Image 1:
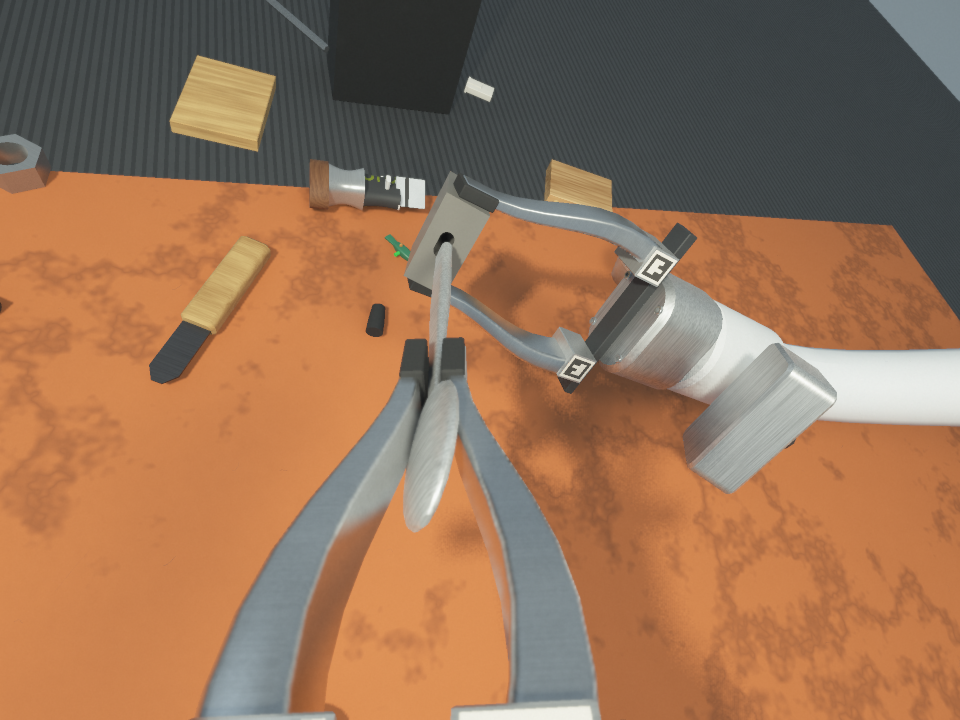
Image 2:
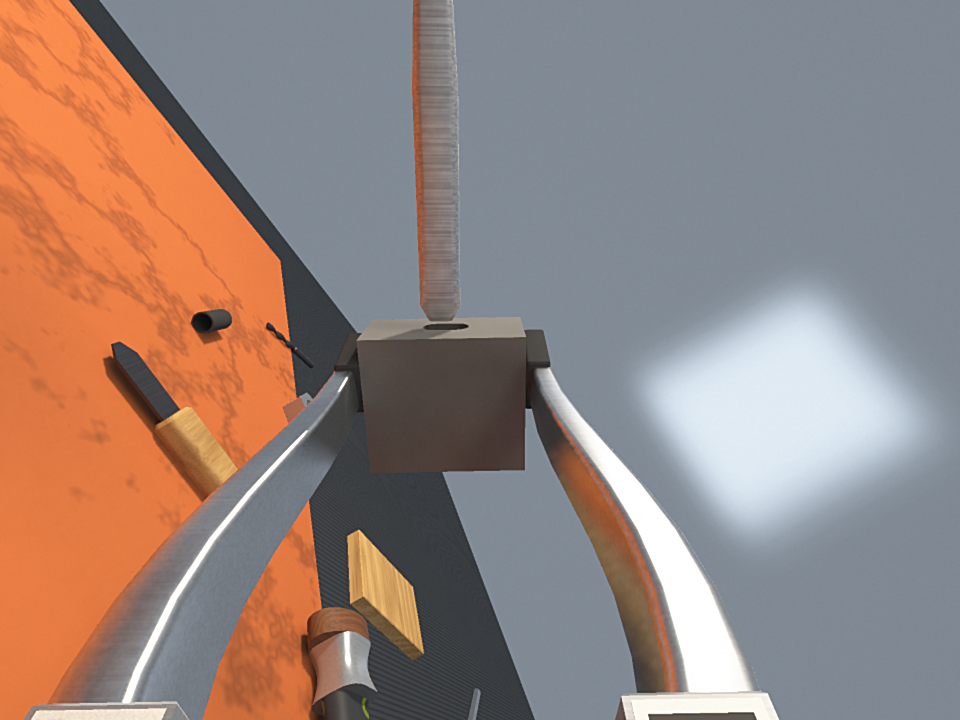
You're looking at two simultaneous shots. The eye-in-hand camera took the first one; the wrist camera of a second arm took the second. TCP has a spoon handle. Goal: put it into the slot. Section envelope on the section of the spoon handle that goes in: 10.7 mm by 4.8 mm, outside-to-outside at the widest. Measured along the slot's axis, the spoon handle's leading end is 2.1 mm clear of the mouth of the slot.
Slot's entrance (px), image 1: (443, 245)
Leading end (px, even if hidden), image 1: (444, 250)
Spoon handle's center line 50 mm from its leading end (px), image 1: (440, 298)
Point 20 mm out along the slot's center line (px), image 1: (441, 262)
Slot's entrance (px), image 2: (445, 326)
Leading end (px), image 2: (440, 319)
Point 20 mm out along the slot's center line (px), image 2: (442, 252)
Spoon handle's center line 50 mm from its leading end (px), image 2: (435, 114)
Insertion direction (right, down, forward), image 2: [0.02, 0.94, 0.34]
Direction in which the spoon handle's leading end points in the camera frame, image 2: [-0.01, 0.94, 0.35]
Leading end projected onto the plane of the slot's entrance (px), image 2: (441, 327)
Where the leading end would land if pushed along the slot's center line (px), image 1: (444, 248)

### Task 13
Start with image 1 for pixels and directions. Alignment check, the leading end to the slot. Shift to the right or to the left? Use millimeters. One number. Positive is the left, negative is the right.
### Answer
0.4

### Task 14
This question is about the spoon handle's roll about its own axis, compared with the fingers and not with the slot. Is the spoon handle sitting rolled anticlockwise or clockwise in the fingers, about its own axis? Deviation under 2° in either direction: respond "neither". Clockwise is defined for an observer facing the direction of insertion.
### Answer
Clockwise

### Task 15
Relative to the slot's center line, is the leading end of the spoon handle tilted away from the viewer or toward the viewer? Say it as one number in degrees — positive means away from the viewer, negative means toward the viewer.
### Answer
1.0

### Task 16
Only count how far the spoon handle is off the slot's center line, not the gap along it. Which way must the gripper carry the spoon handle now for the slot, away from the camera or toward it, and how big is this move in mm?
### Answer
Toward the camera, 1.5 mm.

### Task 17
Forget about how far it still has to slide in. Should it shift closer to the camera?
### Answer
Yes

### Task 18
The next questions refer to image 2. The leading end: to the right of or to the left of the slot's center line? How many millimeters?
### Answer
Left, 1.3 mm

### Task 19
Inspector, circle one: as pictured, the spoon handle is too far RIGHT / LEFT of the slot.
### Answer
Left
